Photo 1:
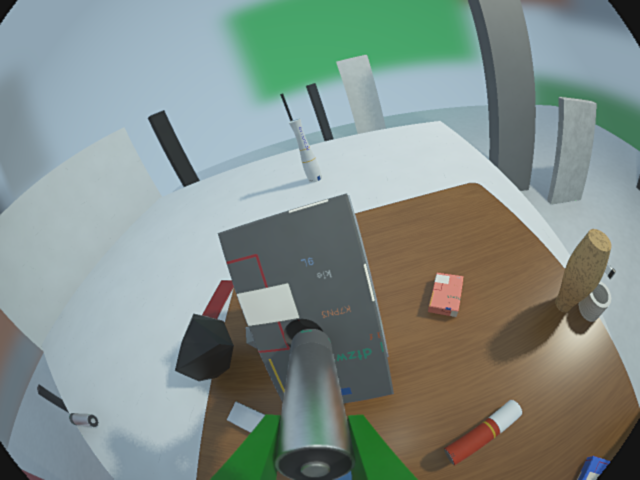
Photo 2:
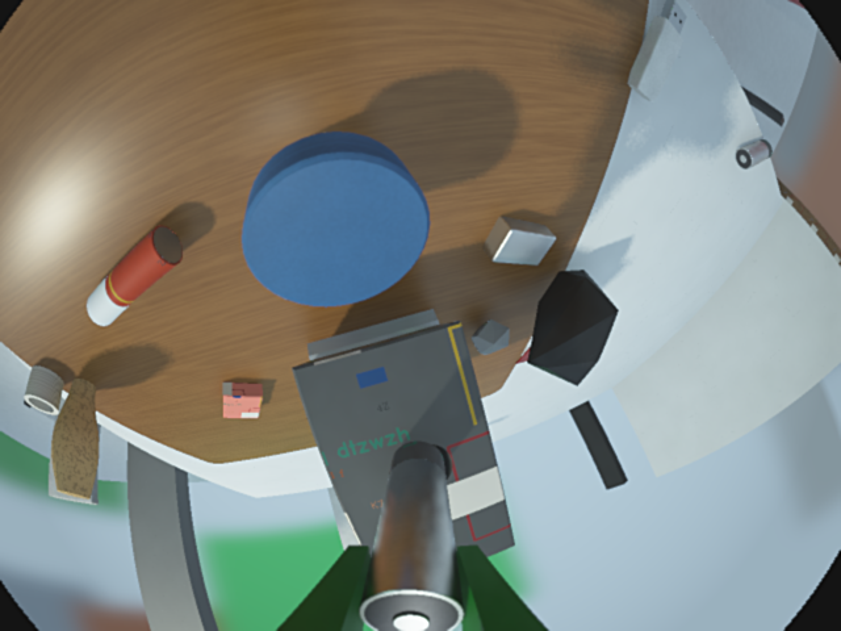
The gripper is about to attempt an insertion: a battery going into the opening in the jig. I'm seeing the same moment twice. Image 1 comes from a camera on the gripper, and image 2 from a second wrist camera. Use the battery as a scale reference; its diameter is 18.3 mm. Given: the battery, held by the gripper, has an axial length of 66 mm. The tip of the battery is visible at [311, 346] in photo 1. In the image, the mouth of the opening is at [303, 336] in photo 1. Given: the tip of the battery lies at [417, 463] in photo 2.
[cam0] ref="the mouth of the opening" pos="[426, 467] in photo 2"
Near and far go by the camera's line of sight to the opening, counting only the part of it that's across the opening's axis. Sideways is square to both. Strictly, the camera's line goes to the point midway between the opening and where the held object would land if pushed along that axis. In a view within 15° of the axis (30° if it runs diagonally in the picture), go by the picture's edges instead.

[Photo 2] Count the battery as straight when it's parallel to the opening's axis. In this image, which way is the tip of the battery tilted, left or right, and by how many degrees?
Right, 10 degrees

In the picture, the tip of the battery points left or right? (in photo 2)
right

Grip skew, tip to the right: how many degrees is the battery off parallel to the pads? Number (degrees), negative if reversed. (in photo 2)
2

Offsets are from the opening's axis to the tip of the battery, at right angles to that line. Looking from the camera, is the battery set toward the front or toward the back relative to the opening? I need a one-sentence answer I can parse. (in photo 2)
It is set toward the front.

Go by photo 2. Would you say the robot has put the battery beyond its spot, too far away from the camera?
No

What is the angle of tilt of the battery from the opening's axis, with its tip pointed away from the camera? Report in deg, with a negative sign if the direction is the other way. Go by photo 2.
-1

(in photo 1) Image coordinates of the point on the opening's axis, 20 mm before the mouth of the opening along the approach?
[294, 361]

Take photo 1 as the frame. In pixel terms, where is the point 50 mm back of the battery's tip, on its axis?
[313, 425]

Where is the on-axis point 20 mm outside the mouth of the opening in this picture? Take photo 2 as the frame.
[438, 493]

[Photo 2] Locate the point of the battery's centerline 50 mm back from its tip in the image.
[413, 565]

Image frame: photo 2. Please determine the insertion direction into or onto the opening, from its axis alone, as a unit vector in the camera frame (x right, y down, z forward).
[-0.13, 0.10, 0.99]

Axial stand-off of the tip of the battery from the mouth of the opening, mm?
3 mm

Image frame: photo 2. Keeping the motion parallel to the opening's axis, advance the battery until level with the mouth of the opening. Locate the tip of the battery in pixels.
[416, 460]

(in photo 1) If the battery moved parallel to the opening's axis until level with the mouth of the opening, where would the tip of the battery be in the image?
[311, 343]

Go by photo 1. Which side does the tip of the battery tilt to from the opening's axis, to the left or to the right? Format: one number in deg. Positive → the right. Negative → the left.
-8
